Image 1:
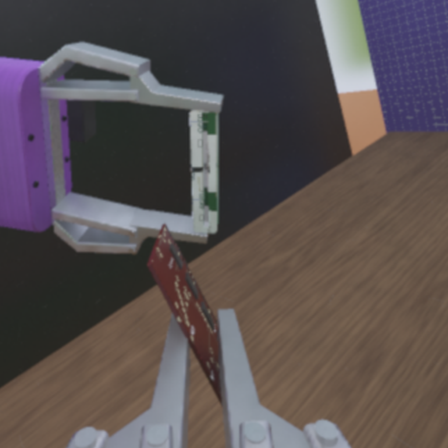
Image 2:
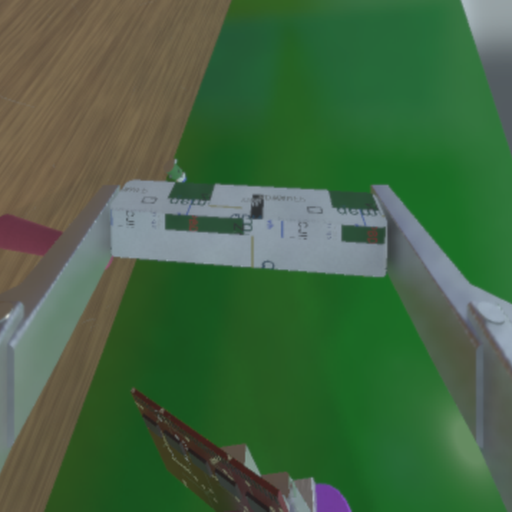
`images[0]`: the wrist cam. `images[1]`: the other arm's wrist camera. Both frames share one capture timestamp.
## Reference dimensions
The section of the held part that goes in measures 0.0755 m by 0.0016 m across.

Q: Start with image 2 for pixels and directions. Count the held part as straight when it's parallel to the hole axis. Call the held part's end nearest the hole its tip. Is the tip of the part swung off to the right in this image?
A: No.

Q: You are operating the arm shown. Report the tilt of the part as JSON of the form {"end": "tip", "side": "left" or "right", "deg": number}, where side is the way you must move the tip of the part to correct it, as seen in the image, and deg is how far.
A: {"end": "tip", "side": "right", "deg": 20}

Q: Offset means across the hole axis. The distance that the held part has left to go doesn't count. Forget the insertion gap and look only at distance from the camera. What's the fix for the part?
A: Move it toward the camera.

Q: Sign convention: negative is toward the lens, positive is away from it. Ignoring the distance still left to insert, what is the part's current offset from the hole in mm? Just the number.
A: 7.6

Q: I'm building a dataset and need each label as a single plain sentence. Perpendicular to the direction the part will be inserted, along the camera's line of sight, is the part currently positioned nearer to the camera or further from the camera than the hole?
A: It is positioned further from the camera.

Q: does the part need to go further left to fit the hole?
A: no

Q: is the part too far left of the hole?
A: yes

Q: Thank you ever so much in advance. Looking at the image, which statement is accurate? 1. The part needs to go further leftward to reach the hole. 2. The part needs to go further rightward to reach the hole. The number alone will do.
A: 2

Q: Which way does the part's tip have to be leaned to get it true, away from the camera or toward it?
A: Away

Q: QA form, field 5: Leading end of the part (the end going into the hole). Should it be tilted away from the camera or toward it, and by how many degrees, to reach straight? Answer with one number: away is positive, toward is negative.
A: 2°
